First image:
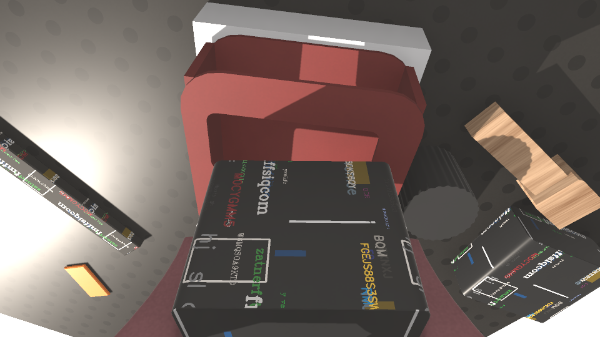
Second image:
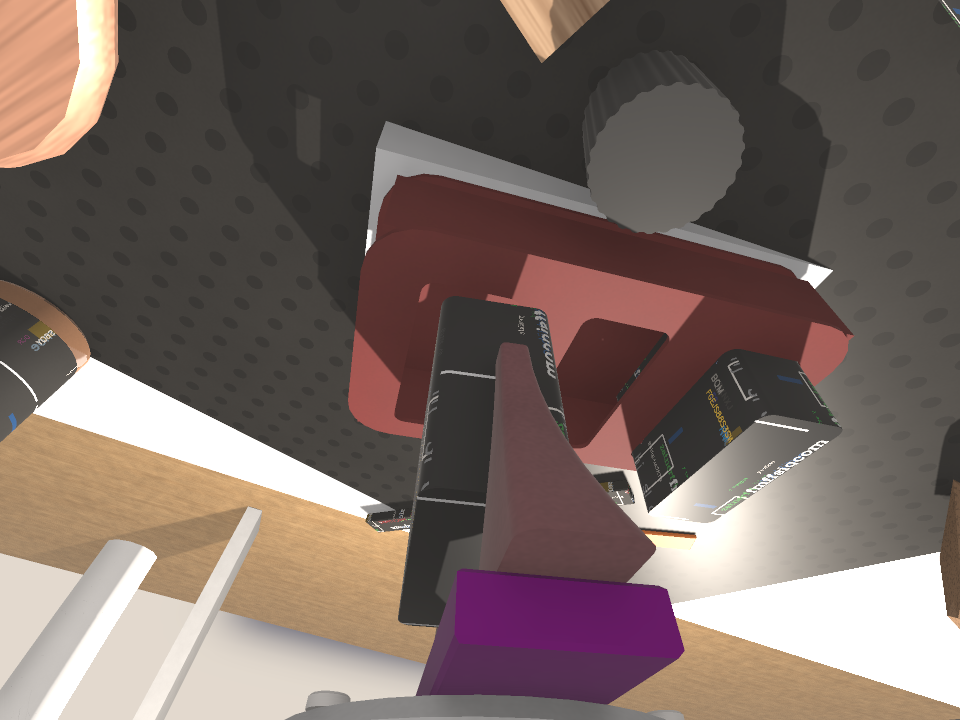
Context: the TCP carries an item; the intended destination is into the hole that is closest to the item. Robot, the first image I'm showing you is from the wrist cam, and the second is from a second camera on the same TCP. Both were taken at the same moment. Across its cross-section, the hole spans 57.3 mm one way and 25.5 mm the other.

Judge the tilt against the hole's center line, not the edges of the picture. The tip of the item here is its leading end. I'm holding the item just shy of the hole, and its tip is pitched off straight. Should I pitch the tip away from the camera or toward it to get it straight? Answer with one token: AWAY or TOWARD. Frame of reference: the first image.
TOWARD

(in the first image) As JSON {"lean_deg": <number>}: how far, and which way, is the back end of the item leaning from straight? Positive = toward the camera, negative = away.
{"lean_deg": 2}

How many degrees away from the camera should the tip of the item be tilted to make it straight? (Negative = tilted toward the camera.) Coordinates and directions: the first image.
-2°

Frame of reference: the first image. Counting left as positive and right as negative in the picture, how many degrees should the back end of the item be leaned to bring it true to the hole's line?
4°

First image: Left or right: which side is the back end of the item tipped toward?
Right

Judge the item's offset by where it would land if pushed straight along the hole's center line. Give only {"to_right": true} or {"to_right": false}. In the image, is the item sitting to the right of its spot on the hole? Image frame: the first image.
{"to_right": true}

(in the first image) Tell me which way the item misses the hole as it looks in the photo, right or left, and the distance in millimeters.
Right, 5.2 millimeters

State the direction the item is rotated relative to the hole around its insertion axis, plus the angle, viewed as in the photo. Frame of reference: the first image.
counterclockwise, 5°

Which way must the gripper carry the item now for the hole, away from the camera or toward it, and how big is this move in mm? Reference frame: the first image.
Toward the camera, 6.5 mm.

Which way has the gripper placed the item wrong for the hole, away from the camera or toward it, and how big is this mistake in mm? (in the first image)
Away from the camera, 6.5 mm.

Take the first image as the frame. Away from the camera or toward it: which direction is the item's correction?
Toward the camera.
